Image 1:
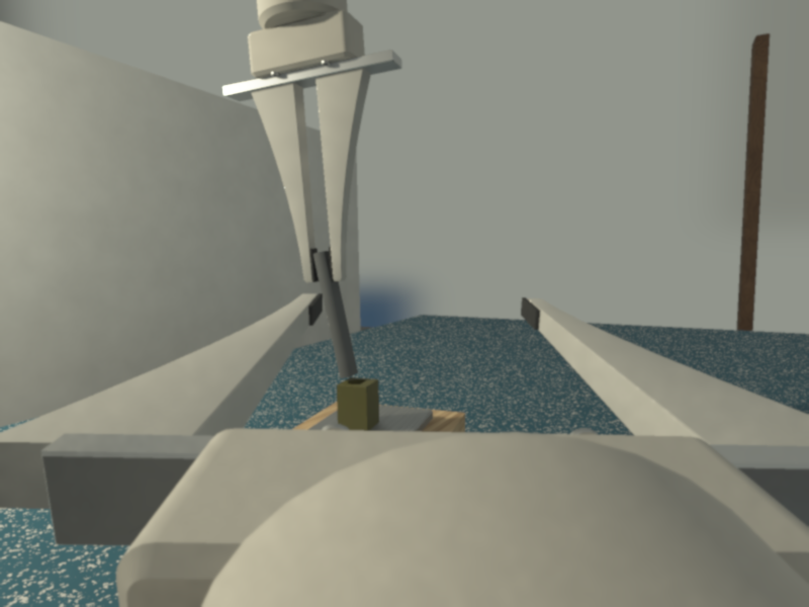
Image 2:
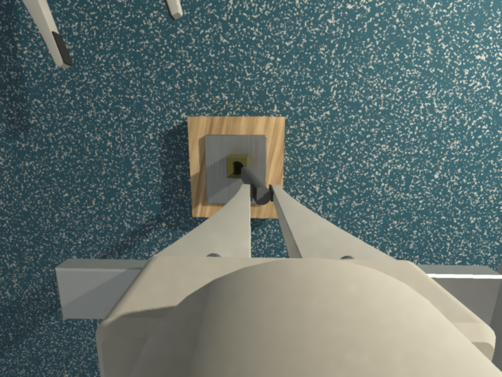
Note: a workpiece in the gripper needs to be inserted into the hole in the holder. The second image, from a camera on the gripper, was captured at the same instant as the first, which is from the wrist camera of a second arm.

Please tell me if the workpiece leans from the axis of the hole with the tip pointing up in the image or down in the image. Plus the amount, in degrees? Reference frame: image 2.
0°

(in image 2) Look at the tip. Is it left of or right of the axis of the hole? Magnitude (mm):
Right, 7.6 mm

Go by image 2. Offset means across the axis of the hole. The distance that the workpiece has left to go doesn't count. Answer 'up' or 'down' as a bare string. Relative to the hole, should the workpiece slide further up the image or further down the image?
up

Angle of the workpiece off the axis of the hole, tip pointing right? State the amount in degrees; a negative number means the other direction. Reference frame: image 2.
-12

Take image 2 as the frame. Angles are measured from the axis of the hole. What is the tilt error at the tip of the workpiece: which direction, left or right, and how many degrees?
Left, 12°
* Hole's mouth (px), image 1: [357, 381]
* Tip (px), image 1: [349, 375]
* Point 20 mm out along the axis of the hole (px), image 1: [357, 349]
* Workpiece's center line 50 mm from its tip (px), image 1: [332, 297]
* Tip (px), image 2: [244, 173]
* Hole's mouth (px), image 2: [236, 168]
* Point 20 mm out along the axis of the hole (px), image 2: [234, 172]
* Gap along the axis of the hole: 2.4 mm
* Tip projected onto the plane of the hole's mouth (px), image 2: [245, 172]
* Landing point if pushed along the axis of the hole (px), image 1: [349, 379]
